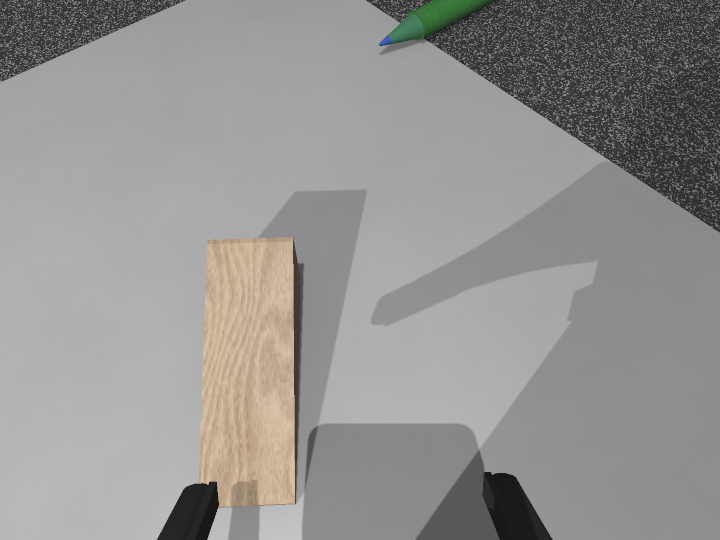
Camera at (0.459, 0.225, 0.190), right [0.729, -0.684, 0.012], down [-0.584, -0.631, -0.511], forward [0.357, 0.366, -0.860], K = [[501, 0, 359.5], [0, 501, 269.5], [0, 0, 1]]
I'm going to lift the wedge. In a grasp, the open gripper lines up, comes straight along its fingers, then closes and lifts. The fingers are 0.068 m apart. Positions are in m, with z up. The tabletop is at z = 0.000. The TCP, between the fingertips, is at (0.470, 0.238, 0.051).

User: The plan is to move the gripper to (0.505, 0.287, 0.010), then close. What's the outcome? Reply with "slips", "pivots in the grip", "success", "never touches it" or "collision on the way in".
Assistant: collision on the way in

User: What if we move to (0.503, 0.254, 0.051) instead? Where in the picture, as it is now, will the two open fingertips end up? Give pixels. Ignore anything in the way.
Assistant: (281, 364) and (513, 357)

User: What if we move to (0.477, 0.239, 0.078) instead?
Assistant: (213, 449) and (527, 439)

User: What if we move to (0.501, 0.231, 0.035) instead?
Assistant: (330, 442) and (555, 435)
